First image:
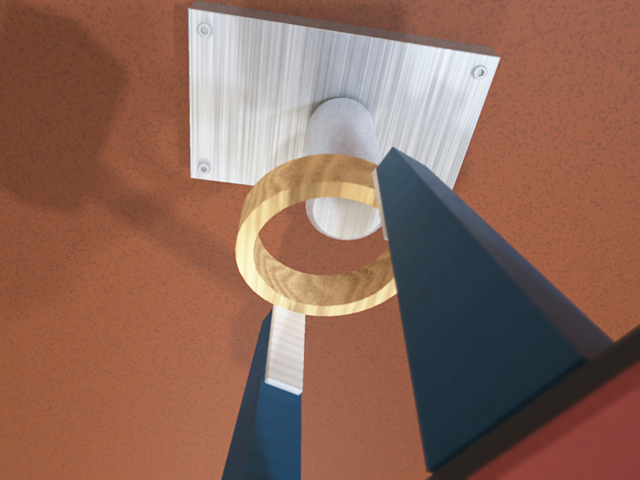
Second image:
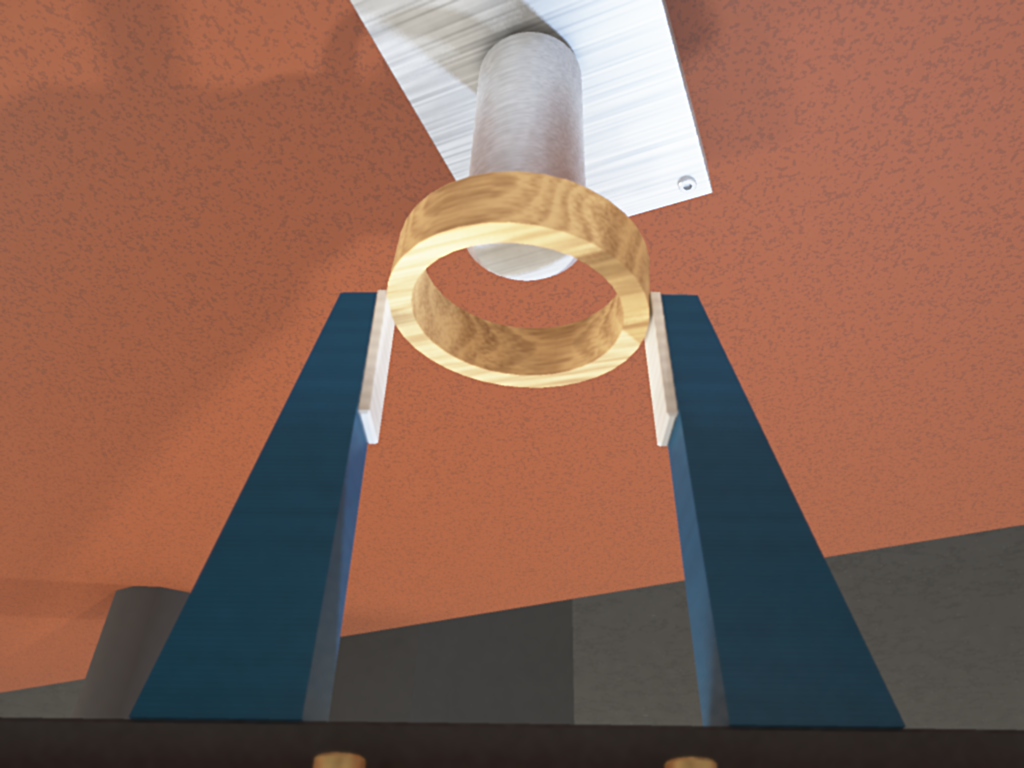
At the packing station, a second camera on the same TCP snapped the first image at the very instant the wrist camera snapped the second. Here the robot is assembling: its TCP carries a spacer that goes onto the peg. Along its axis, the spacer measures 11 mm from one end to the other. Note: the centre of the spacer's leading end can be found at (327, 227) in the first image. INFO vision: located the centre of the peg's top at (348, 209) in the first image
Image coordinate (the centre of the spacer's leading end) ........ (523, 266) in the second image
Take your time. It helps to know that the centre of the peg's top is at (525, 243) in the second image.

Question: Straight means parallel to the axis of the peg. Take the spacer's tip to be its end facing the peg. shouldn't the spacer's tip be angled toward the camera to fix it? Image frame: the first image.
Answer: no
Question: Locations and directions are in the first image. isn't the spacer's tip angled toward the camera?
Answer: yes
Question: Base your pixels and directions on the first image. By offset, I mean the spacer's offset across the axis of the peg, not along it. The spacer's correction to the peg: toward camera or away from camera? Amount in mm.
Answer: Away from camera, 4 mm.
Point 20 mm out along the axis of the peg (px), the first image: (353, 256)
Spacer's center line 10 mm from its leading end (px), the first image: (328, 255)
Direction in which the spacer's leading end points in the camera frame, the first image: [-0.02, -0.66, 0.75]
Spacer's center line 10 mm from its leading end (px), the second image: (517, 313)
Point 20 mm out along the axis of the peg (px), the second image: (522, 326)
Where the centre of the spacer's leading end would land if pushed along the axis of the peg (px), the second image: (524, 214)
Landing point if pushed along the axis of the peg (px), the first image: (326, 198)
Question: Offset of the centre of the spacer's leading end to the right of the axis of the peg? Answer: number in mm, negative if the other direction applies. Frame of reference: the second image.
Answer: 0
